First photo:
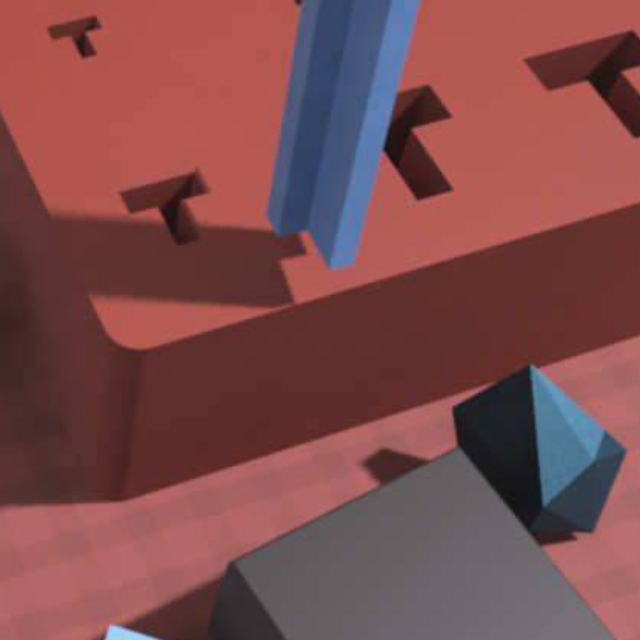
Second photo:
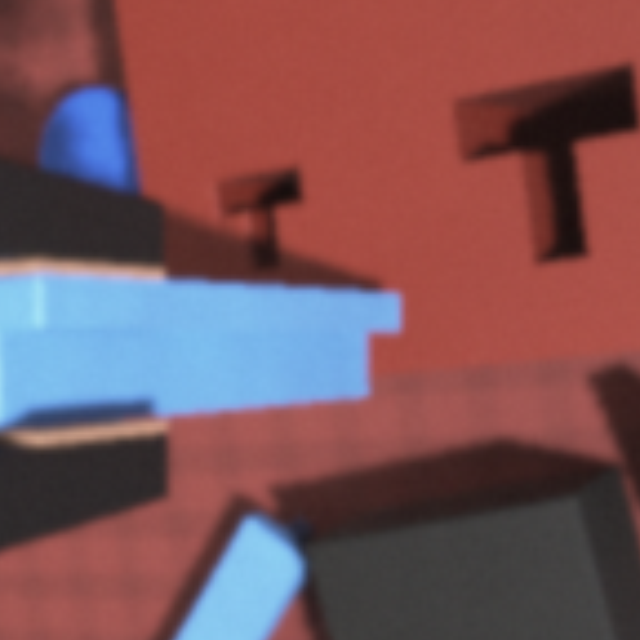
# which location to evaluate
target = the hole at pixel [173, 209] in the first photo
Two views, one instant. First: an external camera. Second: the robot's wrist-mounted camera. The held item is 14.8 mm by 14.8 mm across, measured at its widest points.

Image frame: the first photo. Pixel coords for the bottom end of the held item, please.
(323, 238)
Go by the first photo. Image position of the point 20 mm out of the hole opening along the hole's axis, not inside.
(185, 129)
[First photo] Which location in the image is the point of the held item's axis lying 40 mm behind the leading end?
(366, 39)
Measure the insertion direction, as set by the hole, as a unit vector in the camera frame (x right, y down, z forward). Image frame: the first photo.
[-0.02, 0.52, 0.86]
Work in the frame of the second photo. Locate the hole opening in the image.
(260, 221)
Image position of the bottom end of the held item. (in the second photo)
(354, 346)
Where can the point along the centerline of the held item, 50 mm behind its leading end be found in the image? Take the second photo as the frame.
(181, 349)
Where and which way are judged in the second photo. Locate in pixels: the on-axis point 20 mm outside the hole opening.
(199, 225)
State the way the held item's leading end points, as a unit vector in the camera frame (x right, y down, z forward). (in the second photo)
[0.57, -0.02, 0.82]
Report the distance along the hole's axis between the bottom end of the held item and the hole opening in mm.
9.1 mm
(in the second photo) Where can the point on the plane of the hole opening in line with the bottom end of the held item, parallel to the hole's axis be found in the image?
(378, 340)
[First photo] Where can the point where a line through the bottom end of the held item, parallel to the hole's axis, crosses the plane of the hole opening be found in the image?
(312, 272)
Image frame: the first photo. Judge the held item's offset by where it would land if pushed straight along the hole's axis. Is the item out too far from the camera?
No
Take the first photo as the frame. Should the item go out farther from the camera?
Yes
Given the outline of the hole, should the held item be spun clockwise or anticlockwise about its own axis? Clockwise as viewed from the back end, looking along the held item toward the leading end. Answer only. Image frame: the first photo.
anticlockwise
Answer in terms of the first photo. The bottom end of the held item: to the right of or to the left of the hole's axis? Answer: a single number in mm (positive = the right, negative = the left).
26.3
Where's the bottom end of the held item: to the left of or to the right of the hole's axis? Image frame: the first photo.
right
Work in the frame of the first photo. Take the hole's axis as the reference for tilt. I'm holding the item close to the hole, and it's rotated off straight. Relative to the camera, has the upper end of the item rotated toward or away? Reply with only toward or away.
away
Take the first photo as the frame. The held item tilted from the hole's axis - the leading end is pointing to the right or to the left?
right
